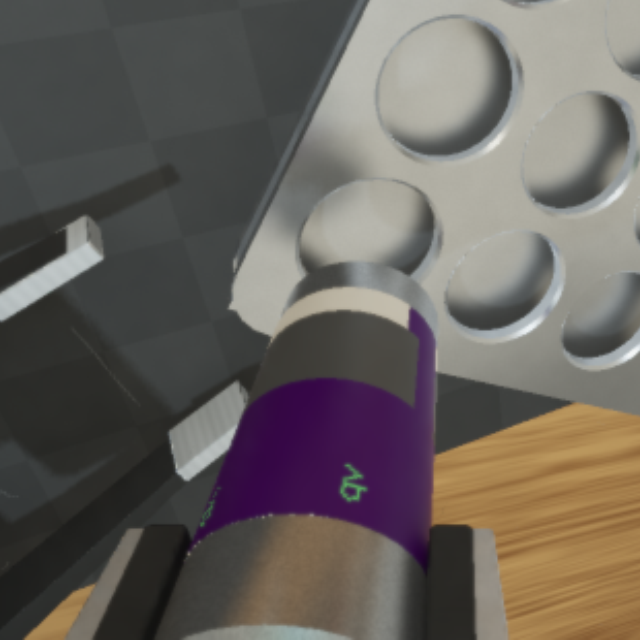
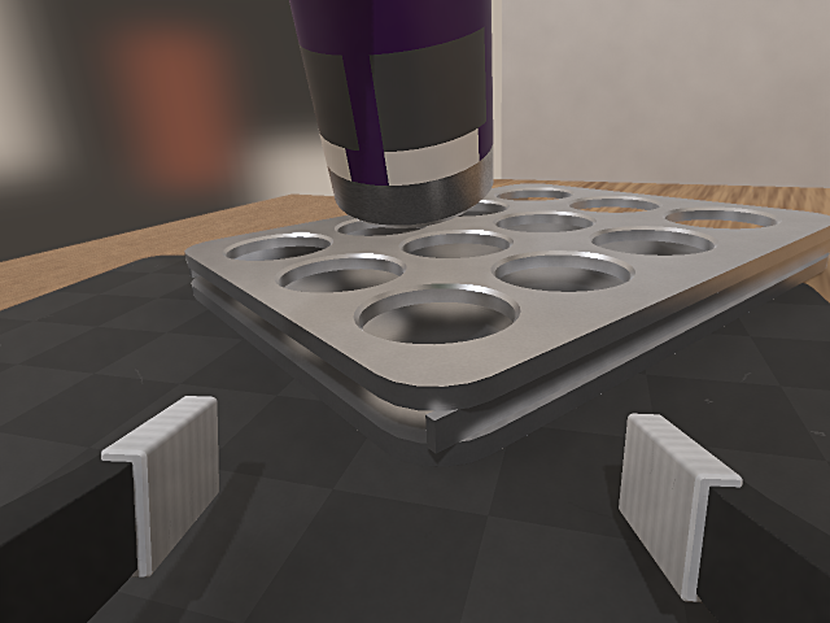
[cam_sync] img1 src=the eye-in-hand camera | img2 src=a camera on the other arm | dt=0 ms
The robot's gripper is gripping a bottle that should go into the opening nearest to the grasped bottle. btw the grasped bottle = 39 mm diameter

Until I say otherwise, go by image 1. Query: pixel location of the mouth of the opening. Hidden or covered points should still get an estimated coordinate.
(372, 246)
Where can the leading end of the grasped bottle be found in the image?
(362, 318)
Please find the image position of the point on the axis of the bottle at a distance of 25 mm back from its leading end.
(345, 399)
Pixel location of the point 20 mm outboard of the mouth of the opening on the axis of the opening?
(385, 281)
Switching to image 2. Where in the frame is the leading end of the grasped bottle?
(414, 190)
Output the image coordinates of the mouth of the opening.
(436, 309)
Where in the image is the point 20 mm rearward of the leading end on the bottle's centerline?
(404, 108)
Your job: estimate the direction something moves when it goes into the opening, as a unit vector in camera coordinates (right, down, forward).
[0.05, 0.92, 0.38]
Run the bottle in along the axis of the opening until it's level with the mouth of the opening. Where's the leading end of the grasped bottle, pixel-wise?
(421, 321)
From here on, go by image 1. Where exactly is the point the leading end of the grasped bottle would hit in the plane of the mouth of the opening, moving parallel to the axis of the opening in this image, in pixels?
(342, 249)
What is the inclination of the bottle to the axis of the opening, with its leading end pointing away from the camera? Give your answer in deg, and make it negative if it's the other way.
0
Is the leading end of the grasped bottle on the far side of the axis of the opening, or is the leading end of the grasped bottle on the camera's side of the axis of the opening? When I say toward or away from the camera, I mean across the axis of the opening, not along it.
Camera's side
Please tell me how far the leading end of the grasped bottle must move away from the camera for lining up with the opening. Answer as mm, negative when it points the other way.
+2.8
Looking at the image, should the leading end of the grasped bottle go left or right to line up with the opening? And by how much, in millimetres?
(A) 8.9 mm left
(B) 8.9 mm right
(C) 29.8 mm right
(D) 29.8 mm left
B
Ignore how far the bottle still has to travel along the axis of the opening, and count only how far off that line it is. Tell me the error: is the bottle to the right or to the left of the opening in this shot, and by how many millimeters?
To the left, 8.9 millimeters
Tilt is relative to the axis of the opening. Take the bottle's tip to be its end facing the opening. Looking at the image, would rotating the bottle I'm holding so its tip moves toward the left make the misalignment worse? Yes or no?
No
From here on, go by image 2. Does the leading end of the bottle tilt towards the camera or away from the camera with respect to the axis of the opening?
Away
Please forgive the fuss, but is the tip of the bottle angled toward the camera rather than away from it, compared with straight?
No
